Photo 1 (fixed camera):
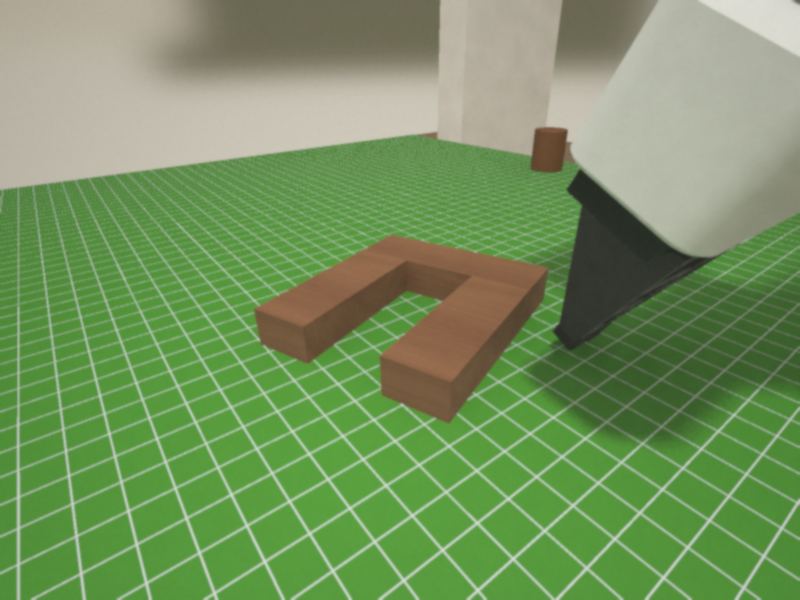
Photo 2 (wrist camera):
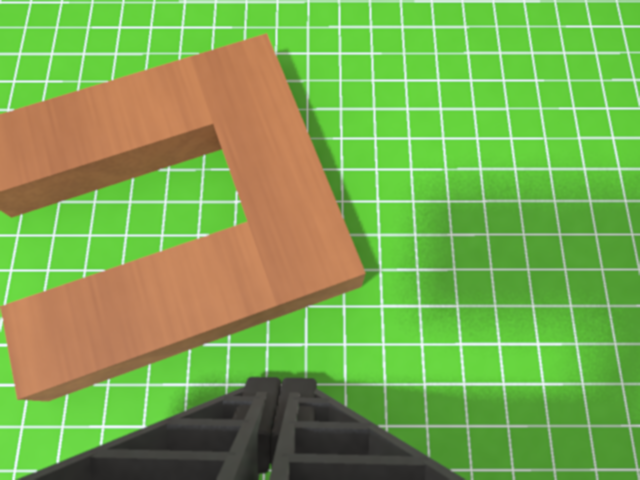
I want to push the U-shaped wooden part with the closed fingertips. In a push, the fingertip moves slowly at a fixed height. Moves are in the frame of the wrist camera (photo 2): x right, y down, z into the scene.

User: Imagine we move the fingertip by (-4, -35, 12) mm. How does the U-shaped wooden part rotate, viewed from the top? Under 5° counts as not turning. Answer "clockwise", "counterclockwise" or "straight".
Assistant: counterclockwise

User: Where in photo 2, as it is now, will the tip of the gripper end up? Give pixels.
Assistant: (268, 255)

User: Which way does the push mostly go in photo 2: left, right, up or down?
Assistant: up

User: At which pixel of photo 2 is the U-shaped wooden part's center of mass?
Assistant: (181, 200)
